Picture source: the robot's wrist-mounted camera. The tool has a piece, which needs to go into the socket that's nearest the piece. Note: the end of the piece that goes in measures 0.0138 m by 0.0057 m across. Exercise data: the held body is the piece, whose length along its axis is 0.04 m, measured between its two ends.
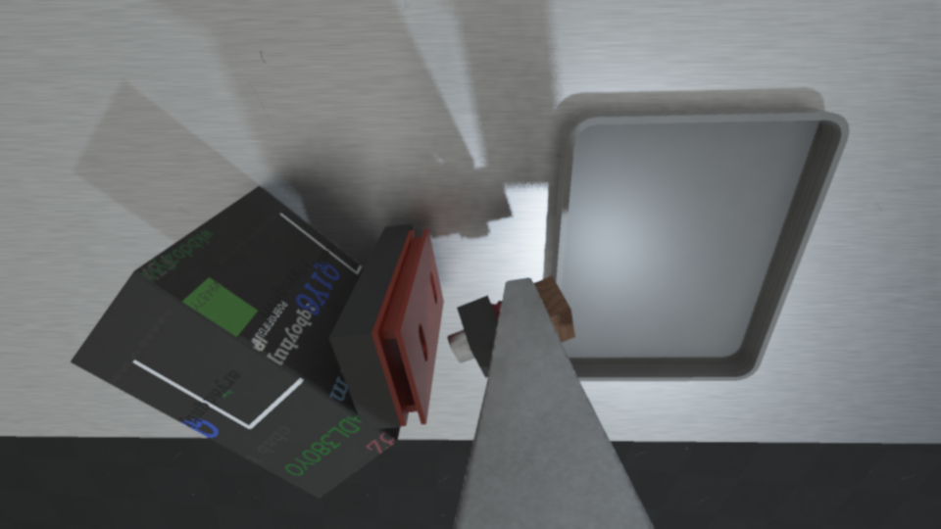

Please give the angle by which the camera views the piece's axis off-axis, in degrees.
83°
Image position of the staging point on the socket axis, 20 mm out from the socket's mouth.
(483, 336)
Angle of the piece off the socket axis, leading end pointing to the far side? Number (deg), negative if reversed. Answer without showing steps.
-2
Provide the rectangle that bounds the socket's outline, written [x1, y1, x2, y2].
[418, 323, 427, 361]
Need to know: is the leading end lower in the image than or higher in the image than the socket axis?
Lower
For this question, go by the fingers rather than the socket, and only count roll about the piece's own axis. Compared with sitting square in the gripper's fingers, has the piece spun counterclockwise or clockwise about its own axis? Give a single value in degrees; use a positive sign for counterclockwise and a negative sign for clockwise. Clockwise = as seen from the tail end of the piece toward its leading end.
+19
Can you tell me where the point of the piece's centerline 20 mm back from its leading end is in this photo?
(508, 328)
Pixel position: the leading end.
(453, 350)
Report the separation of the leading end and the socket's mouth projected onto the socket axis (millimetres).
9 mm
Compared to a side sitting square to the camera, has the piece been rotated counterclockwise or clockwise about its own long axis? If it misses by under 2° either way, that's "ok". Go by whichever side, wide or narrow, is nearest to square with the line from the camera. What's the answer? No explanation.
Clockwise
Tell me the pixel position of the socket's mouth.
(423, 342)
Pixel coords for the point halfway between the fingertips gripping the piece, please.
(524, 316)
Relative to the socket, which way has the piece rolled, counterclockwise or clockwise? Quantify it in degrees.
Counterclockwise, 20°
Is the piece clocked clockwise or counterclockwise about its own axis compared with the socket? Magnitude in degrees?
Counterclockwise, 20°
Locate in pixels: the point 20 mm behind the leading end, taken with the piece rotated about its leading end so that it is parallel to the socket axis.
(512, 344)
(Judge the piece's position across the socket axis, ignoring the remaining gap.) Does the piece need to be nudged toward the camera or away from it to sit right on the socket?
Toward it
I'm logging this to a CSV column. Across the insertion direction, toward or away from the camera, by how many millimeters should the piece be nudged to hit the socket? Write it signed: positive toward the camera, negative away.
4
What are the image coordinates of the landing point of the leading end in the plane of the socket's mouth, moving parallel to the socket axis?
(426, 352)
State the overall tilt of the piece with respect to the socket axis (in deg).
16°
